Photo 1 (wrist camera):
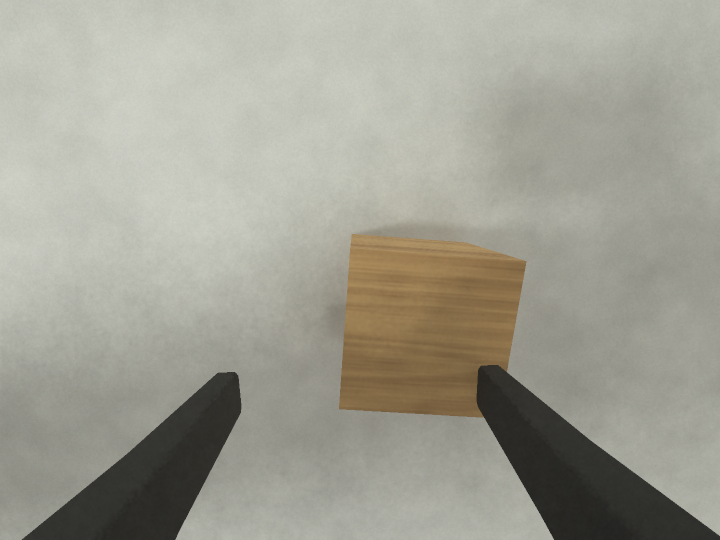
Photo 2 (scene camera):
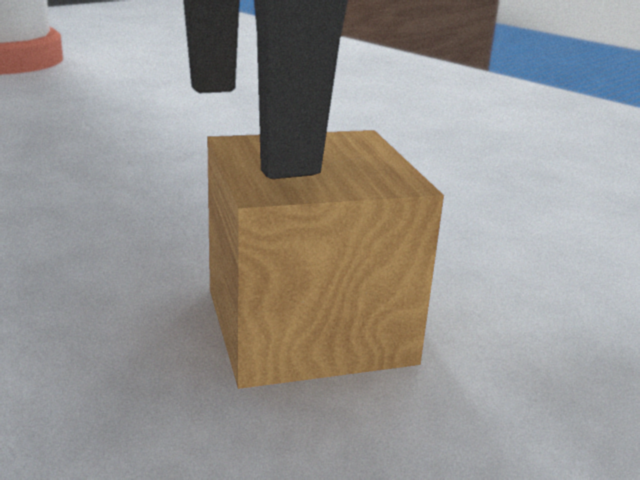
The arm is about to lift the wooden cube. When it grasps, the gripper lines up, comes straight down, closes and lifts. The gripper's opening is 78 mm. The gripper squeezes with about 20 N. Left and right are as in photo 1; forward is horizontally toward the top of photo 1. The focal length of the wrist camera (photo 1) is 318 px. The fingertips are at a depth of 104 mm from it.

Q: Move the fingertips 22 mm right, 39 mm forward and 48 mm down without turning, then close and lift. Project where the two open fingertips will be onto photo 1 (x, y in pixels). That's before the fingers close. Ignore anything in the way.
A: (320, 254) and (492, 250)

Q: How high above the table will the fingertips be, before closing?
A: 14 mm

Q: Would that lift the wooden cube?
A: Yes
